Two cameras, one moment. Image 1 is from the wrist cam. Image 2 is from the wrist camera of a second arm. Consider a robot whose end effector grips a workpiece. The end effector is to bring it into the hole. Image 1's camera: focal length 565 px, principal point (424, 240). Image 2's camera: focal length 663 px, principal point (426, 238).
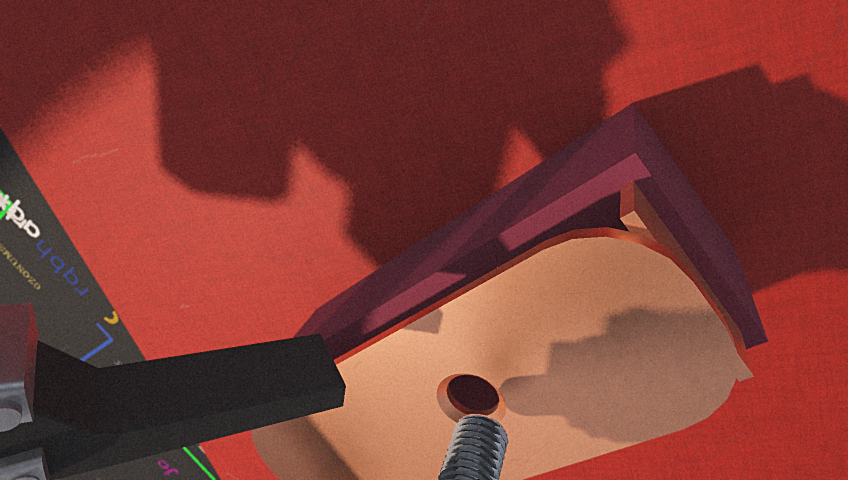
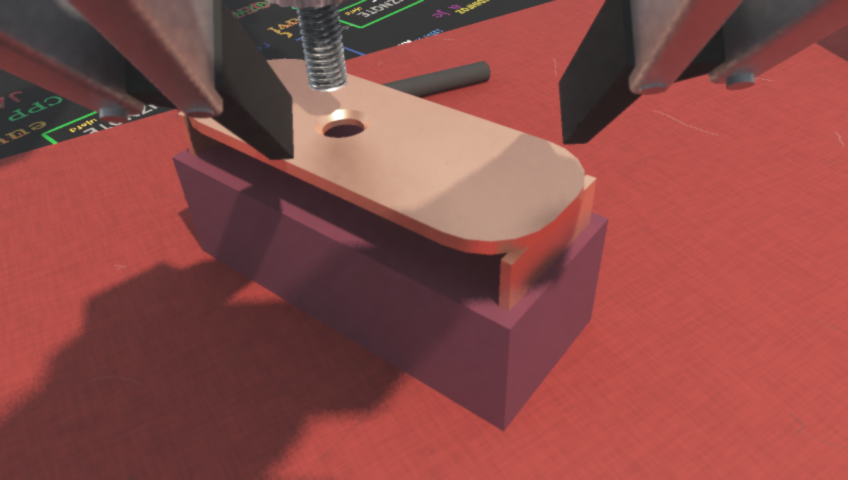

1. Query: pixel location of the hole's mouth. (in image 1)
(470, 401)
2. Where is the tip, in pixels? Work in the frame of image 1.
(481, 433)
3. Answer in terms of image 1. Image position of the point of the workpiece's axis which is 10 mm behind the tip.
(471, 469)
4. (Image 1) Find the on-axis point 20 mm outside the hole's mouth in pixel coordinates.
(448, 467)
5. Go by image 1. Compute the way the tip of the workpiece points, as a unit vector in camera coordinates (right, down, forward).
[0.30, -0.45, 0.84]
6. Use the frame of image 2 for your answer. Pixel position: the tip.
(328, 84)
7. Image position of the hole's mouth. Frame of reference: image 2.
(342, 123)
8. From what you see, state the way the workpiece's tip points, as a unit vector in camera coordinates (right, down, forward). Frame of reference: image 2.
[0.04, 0.77, 0.64]
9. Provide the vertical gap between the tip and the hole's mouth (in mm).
11 mm
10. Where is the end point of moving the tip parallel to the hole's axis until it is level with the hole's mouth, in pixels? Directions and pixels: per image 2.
(333, 116)
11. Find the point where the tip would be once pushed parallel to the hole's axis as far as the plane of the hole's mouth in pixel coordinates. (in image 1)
(491, 398)
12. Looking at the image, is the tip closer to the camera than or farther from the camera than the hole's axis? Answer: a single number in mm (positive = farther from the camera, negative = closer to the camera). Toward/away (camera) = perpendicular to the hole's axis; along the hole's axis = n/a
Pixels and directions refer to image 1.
-3
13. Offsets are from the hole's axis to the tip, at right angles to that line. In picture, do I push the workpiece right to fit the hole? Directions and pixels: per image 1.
No
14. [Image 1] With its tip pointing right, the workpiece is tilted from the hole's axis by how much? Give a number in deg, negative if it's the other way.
0.0
